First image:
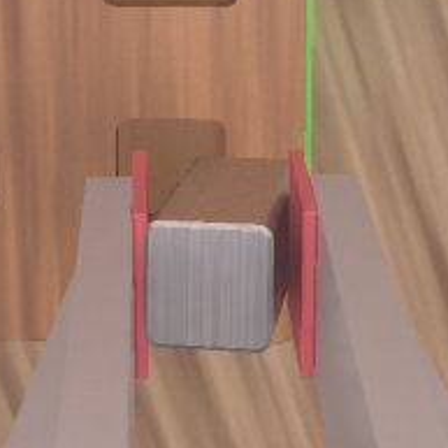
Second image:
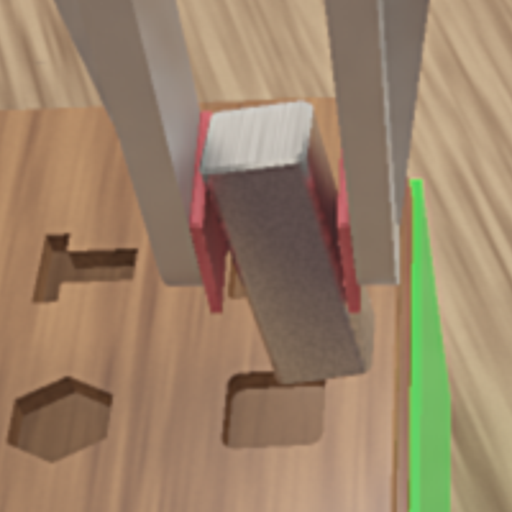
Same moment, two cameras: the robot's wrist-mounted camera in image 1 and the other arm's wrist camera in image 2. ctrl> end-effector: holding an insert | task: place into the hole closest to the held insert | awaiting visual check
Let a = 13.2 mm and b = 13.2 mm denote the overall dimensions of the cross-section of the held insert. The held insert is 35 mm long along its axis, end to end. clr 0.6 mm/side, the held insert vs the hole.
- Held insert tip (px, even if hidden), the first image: (244,209)
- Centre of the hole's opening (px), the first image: (171,171)
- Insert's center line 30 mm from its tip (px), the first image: (213,275)
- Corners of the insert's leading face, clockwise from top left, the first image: (195,159), (294,162), (293,260), (195,255)
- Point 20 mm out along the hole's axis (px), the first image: (163,228)
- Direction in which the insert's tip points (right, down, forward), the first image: [0.16, -0.10, 0.98]
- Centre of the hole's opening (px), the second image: (274,408)
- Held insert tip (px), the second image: (327,350)
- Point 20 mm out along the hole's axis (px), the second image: (247,311)
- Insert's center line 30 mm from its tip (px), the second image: (266,166)
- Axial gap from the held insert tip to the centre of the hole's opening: 12 mm
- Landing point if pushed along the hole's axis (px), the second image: (340,407)
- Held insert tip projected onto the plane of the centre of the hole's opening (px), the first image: (244,176)
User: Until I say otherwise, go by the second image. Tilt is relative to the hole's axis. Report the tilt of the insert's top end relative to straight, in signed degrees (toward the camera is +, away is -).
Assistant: -9°
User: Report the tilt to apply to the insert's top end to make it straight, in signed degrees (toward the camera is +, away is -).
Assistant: +9°
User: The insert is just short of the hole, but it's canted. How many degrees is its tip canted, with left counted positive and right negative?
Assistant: -4°
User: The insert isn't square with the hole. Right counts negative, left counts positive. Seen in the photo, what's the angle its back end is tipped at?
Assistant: 4°
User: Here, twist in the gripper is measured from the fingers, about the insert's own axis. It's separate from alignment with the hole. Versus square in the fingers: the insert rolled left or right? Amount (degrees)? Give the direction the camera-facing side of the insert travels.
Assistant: Left, 1°
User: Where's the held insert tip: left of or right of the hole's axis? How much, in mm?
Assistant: Right, 9 mm
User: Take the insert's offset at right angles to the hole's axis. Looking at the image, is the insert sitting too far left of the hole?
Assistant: No
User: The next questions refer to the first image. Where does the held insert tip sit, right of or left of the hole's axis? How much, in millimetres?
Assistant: Right, 10 mm
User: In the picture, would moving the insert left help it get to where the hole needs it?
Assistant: Yes
